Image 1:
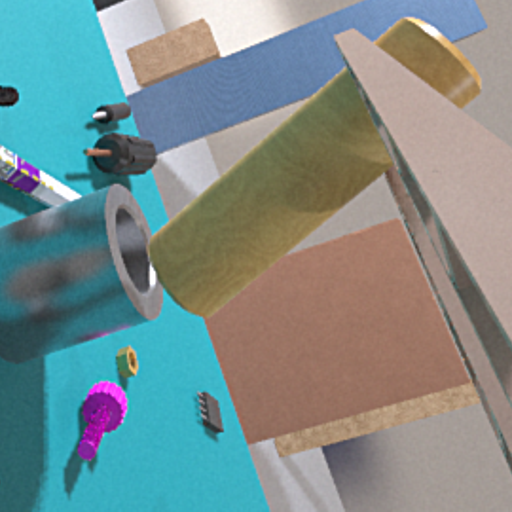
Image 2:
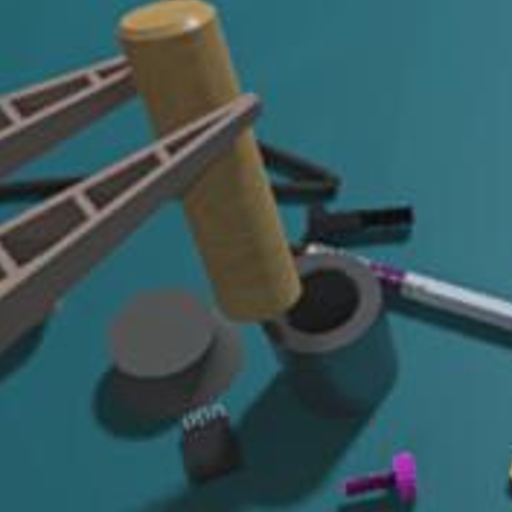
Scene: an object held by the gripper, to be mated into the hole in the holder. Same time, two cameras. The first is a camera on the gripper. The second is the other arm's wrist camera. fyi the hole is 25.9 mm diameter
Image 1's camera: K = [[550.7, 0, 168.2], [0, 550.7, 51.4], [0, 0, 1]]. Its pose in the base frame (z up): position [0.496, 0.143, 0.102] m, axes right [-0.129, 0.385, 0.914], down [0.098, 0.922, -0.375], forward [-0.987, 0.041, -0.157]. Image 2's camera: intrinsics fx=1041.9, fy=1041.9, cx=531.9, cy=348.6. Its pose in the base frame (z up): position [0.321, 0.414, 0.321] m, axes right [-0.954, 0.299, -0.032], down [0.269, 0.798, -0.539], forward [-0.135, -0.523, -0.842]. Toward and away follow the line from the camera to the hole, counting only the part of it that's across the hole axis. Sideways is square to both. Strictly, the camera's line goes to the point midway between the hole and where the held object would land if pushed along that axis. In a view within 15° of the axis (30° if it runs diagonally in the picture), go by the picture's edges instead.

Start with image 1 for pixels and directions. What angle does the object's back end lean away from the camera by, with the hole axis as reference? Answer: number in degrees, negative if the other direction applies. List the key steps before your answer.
If it were straight, the object would be seen about 74° from end-on
It's seen about 67° from end-on
Its back end leans 74 - 67 = 7° towards the camera, so its leading end points away from the camera
Final answer: -7
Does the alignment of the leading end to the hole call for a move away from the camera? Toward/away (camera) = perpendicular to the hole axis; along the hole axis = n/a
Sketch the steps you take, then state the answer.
Image 1: leading end at (176, 278), hole at (135, 248)
Image 2: leading end at (261, 302), hole at (318, 300)
Let g be the gap along the axis, d the offset away from image 1's camera, and s the offset downward in image 1
s ≈ 11.3 mm
In image 1 it looks 8.3 mm out along the axis: 0.95 g + 0.32 d - 0.01 s = 8.3
In image 2 it looks -16.8 mm across the axis (right is positive): 0.9 d - 0.45 s = -16.8
Solving: g = 13.2 mm, d = -13.0 mm
Final answer: Yes
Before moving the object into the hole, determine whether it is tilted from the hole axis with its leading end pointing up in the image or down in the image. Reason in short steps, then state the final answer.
Leading end at (176, 278)
50 mm back along its center line: (316, 159)
If it were straight, that would be at (354, 218)
The difference has a component of 67.6 px up in the image
At about 4.08 px/mm, that's 67.6 / 4.08 = 16.6 mm
Its back end leans asin(16.6 / 50) = 19° that way, so its leading end points down in the image
Final answer: Down
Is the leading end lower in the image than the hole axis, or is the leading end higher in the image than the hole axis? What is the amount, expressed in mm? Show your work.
Leading end at (176, 278), hole at (135, 248)
Gap along the axis ≈ 13.4 mm
Pushed straight in, it lands at (132, 293)
Its miss has a component of 41.2 px down in the image
Scale that way ≈ 3.65 px/mm
Offset = 41.2 / 3.65 = 11.3 mm
Final answer: Lower, 11.3 mm
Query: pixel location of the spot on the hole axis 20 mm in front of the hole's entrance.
(196, 227)
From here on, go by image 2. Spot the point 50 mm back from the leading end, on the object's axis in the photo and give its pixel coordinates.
(212, 159)
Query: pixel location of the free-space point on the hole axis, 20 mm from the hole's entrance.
(305, 263)
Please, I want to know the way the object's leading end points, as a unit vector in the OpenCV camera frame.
[0.12, 0.79, 0.60]
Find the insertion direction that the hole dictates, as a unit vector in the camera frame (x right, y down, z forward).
[0.03, 0.54, 0.84]
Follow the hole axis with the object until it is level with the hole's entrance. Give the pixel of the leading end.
(272, 326)
